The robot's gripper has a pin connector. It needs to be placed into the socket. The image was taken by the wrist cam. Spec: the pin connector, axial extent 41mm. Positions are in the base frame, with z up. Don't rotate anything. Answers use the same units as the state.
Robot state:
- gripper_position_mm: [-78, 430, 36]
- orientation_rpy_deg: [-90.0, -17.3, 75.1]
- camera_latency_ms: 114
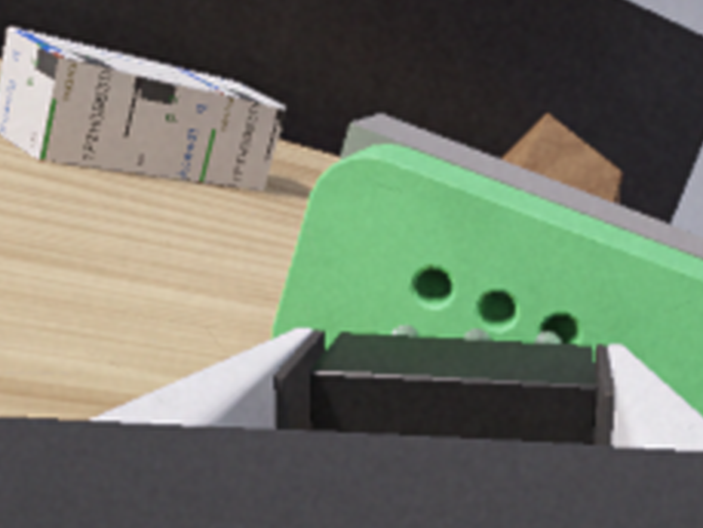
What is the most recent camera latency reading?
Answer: 114 ms
